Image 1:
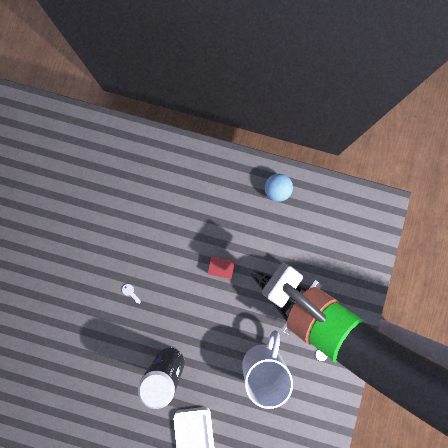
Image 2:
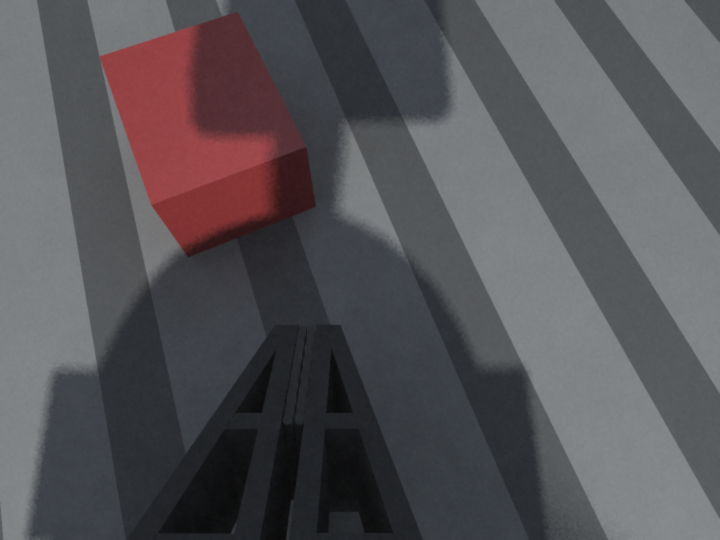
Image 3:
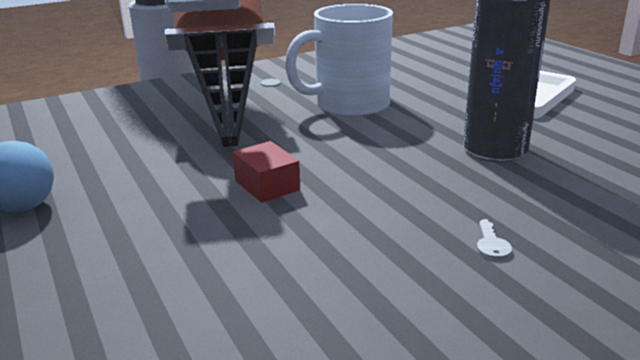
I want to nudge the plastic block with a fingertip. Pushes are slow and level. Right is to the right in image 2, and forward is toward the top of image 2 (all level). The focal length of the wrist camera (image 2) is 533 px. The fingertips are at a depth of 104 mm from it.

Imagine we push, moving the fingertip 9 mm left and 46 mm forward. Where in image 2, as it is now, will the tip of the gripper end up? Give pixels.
(279, 162)

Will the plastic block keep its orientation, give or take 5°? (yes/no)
no

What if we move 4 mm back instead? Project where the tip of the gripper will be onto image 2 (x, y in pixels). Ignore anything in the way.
(309, 381)

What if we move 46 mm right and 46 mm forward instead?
(517, 164)

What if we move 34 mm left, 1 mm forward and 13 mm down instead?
(157, 369)

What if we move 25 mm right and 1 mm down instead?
(439, 362)

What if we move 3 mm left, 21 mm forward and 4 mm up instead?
(299, 256)
